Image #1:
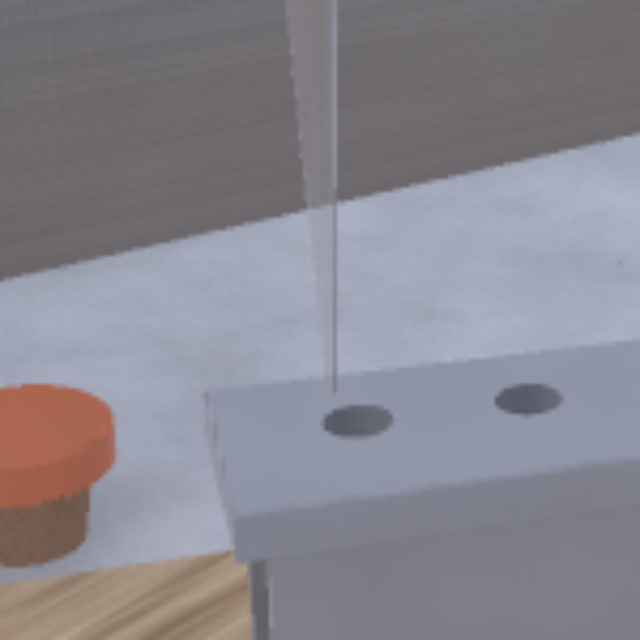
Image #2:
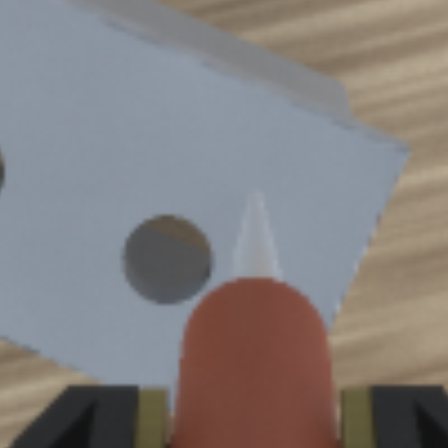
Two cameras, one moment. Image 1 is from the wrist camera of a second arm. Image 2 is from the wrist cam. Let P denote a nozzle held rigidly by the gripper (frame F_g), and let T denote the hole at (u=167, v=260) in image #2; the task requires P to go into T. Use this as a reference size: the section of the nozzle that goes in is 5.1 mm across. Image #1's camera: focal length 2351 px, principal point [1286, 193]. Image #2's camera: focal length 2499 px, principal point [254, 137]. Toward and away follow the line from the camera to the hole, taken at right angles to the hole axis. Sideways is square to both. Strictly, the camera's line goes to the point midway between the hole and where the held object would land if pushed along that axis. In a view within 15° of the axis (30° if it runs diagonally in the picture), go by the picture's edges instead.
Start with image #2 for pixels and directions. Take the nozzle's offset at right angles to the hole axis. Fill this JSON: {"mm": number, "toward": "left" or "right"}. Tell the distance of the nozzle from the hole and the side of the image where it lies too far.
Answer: {"mm": 8, "toward": "right"}

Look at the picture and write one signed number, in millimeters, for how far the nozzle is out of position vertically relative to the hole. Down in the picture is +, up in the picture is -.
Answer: -7 mm
